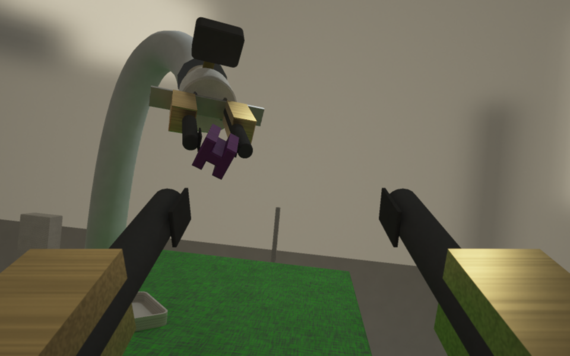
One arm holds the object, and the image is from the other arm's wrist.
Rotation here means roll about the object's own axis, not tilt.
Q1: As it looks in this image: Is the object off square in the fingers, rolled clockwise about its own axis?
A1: yes
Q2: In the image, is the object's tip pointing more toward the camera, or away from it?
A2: toward
